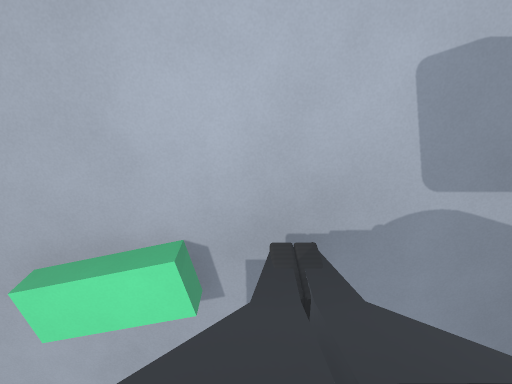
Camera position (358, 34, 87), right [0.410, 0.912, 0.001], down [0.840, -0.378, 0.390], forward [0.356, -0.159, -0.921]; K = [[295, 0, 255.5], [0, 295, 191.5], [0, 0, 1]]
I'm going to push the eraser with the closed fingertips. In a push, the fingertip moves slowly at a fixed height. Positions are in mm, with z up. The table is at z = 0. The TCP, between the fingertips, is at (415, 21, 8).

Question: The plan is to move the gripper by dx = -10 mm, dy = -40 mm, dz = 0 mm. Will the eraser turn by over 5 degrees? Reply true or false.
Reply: false
